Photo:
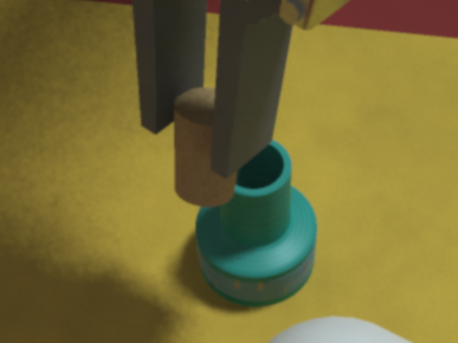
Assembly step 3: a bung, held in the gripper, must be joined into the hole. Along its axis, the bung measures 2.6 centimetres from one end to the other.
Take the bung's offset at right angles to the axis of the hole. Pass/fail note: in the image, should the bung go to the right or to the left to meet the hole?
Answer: To the right
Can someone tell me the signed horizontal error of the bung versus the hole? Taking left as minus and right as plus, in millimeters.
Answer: -15 mm
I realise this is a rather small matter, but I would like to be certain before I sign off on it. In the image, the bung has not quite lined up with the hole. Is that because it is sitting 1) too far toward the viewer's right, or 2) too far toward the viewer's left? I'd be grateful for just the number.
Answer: 2
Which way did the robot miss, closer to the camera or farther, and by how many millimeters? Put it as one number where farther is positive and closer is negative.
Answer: -15 mm
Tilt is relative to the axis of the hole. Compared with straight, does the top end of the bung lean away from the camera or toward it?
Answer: away
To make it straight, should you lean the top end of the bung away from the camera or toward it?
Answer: toward
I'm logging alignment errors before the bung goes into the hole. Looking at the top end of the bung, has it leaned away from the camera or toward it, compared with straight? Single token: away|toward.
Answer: away
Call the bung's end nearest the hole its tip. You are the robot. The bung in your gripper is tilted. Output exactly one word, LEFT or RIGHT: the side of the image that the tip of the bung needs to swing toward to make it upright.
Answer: RIGHT
